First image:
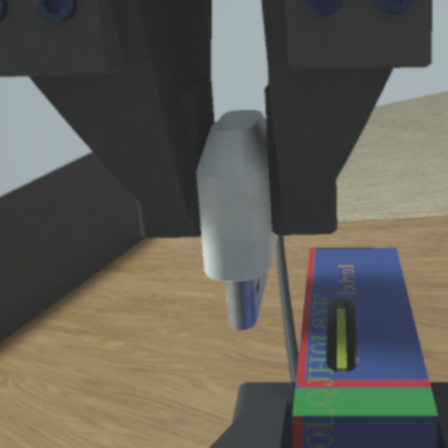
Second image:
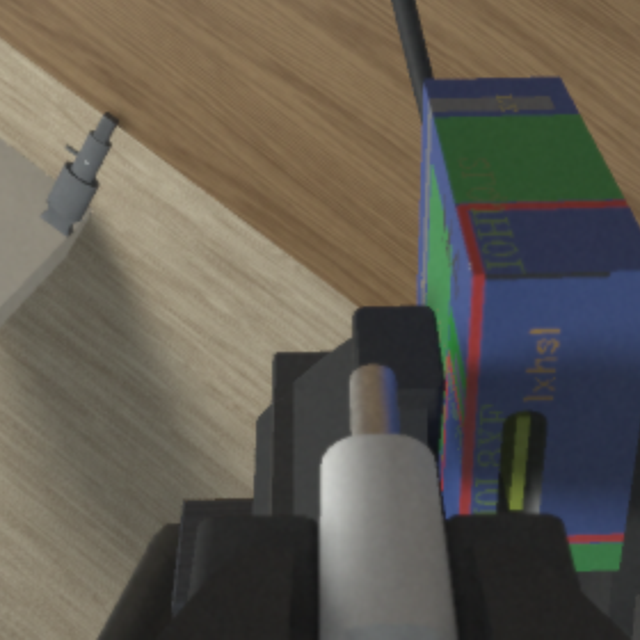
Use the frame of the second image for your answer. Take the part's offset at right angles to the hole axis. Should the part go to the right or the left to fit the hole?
It should go to the right.

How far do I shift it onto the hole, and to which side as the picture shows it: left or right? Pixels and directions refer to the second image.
14.9 mm to the right

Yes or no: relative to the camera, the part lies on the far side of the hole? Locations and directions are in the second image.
No

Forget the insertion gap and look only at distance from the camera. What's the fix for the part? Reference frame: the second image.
Move it away from the camera.
